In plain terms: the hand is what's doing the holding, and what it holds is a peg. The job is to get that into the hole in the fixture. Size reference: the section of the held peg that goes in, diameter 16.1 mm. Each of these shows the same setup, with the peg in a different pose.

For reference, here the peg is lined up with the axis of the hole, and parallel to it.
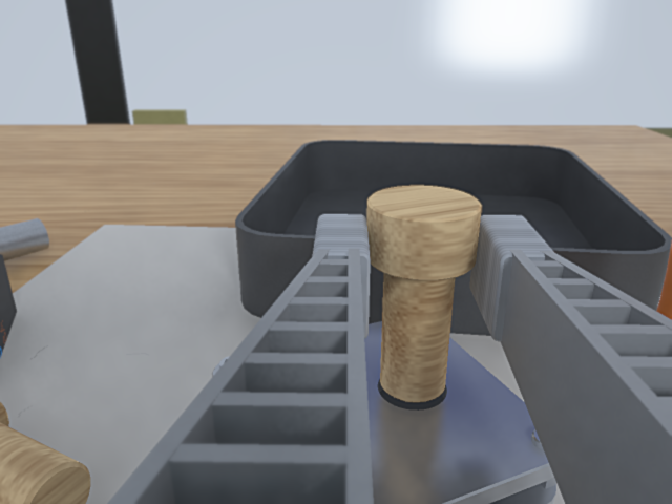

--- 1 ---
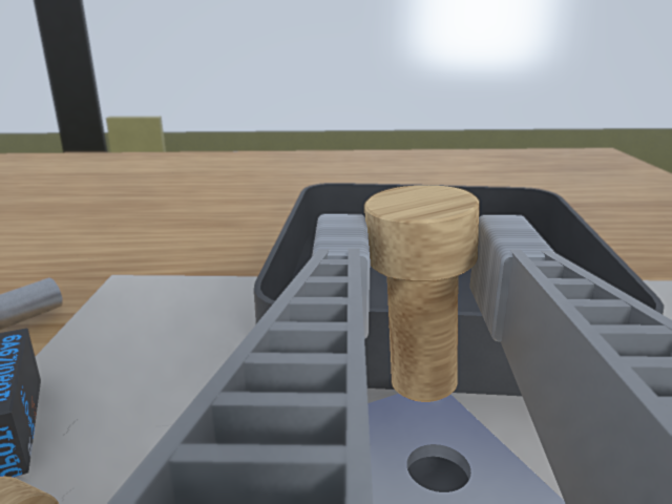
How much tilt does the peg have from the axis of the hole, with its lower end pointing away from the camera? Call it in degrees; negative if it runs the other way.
1.1
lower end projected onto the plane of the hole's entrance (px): [417, 470]
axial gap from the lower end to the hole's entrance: 28.6 mm

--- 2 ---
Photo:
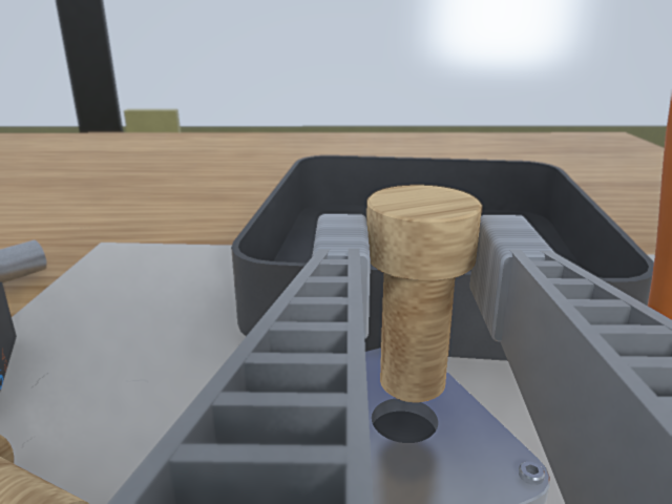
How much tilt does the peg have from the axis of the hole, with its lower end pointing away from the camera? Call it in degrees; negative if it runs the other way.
-0.3
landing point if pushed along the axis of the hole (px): [409, 422]
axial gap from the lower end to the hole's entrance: 12.0 mm

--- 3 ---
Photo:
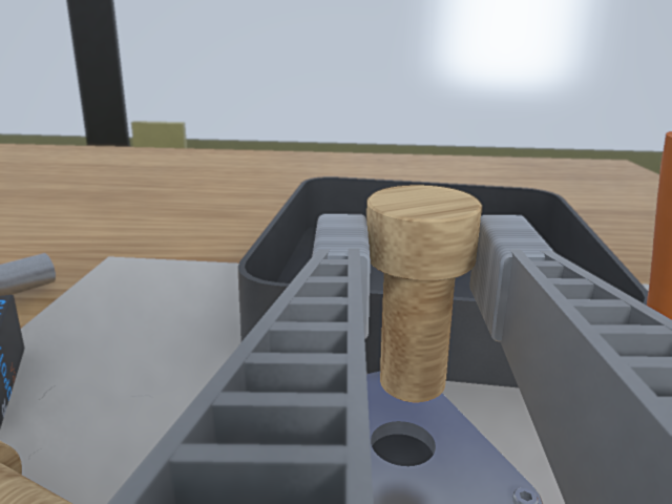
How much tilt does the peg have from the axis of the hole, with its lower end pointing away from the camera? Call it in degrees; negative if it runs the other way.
1.6
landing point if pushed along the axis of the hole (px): [406, 448]
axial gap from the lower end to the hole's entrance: 20.3 mm

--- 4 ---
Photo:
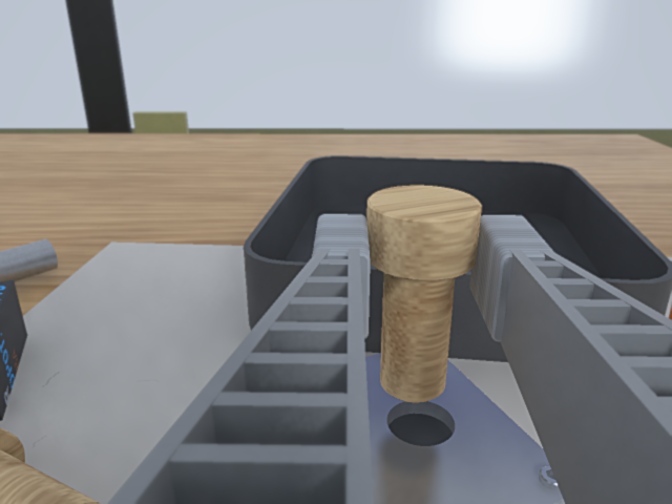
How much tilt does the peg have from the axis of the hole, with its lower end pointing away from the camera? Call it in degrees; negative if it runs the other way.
0.0
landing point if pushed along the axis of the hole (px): [410, 418]
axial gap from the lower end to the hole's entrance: 10.8 mm

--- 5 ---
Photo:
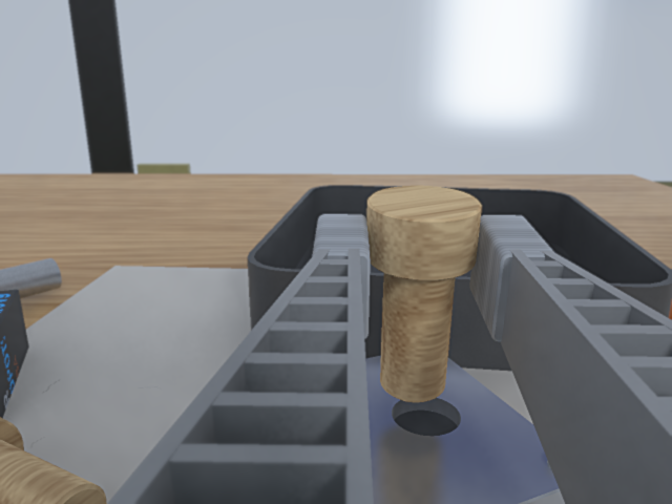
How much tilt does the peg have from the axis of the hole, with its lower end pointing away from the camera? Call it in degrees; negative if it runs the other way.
5.4
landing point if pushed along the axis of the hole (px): [411, 411]
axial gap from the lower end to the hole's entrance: 8.1 mm
